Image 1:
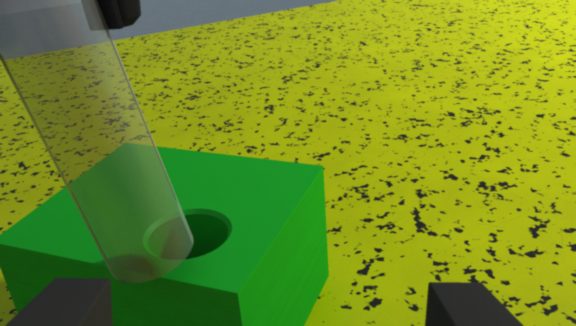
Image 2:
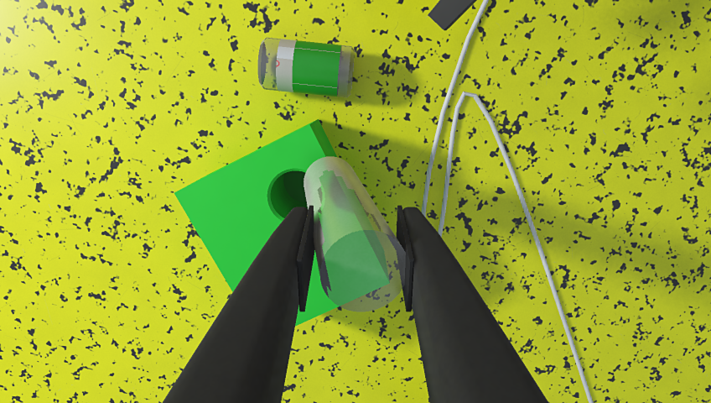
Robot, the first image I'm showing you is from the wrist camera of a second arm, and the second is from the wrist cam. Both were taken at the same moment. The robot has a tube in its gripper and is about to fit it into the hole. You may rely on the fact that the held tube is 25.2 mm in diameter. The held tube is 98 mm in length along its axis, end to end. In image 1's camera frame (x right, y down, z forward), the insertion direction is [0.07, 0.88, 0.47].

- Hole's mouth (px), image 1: [187, 232]
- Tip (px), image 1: [153, 255]
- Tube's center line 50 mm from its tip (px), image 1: [83, 103]
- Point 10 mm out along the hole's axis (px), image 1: [182, 206]
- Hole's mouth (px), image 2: [296, 197]
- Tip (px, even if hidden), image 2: [329, 181]
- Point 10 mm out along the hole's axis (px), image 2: [293, 201]
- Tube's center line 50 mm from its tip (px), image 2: [343, 215]
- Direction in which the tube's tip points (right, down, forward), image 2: [-0.15, -0.30, 0.94]
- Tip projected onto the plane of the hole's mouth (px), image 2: [330, 179]
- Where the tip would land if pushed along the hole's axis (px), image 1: [156, 268]

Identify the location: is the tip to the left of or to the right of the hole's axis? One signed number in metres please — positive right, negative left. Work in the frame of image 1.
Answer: -0.012

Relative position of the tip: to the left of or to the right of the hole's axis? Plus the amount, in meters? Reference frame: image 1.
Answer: Left, 0.012 m

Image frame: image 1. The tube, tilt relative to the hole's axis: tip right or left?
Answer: Right

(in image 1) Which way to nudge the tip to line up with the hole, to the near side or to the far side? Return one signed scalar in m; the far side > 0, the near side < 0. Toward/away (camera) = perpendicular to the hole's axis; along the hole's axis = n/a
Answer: 0.015

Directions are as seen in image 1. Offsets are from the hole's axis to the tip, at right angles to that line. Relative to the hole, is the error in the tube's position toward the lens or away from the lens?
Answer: Toward the lens

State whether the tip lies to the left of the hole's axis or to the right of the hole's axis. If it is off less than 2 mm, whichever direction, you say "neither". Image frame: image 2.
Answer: Right
